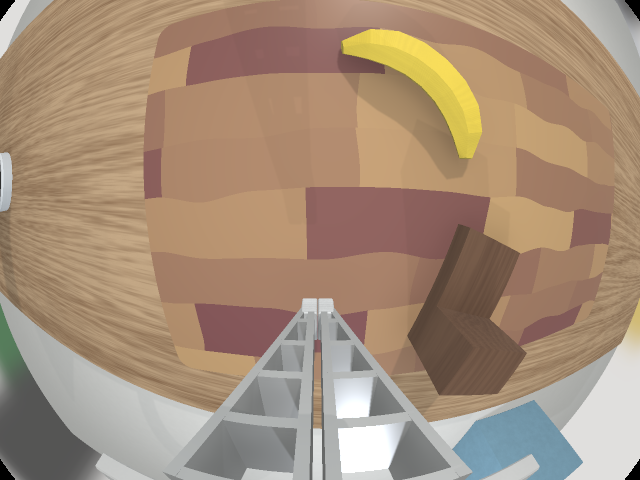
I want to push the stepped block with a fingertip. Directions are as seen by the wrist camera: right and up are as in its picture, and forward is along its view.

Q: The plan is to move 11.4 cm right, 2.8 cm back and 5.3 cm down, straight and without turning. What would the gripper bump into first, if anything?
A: The stepped block
